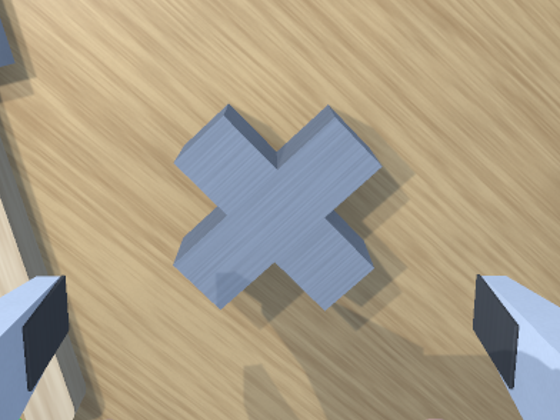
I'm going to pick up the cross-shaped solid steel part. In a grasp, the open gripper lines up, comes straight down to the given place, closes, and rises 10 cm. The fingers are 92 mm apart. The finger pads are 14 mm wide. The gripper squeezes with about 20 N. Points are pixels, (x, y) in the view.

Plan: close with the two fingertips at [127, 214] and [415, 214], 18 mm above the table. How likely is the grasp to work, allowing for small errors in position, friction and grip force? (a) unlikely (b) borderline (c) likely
b
